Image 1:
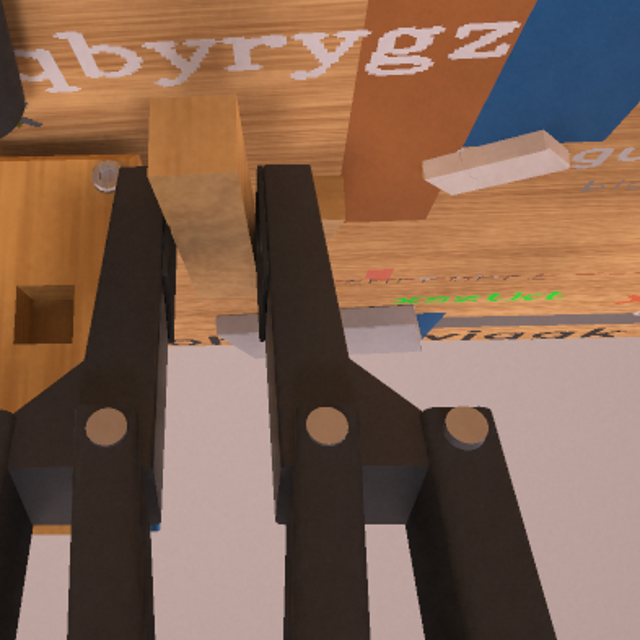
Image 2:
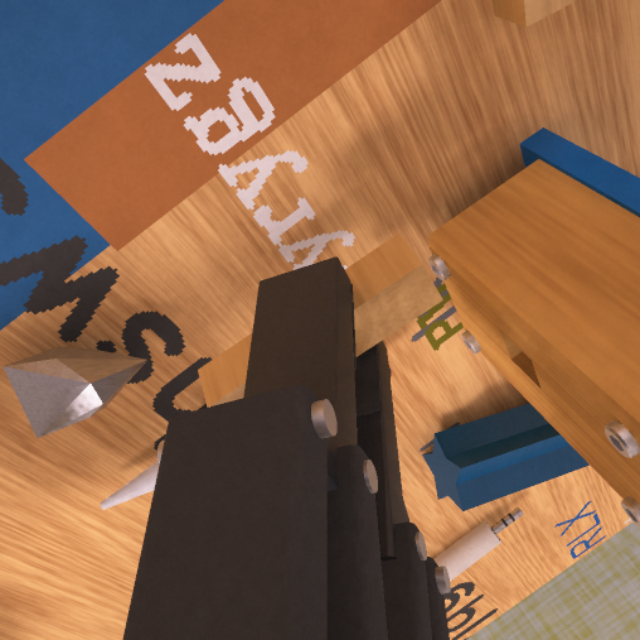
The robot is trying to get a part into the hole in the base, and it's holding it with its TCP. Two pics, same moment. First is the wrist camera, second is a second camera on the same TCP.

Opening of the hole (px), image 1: (44, 314)
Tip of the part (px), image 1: (229, 267)
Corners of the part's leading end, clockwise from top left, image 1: (198, 240), (259, 237), (261, 296), (198, 298)
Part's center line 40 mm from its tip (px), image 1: (200, 164)
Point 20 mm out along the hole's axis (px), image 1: (16, 291)
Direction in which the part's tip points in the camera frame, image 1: [0.13, 0.38, 0.92]
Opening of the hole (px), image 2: (520, 359)
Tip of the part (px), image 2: (421, 266)
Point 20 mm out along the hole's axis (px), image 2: (445, 411)
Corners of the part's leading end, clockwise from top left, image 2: (398, 233), (422, 264), (443, 300), (419, 268)
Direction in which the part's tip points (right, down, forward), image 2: [0.82, -0.55, -0.14]
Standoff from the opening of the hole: 10.1 mm
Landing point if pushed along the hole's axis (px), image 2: (464, 236)
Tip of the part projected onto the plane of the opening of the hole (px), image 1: (230, 280)
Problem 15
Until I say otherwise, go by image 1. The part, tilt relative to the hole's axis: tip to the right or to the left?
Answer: Right
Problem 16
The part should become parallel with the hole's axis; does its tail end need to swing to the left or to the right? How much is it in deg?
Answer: Right, 4 degrees
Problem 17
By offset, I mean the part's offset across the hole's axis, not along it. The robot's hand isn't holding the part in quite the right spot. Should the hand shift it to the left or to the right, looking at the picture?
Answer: It should shift it to the left.
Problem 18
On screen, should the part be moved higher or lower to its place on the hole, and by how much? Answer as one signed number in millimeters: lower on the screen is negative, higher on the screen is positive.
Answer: -5.9 mm
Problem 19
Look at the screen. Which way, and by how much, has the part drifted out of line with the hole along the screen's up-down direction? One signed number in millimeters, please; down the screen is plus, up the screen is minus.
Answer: -5.9 mm
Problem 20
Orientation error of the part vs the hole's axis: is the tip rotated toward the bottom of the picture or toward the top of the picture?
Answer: Down
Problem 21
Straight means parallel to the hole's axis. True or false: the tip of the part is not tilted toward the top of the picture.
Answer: True
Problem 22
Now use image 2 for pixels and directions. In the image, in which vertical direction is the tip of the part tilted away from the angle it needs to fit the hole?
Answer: Down
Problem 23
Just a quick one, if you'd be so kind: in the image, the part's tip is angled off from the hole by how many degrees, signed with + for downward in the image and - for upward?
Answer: +2°
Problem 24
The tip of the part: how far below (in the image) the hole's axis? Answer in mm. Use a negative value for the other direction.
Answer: -27.0
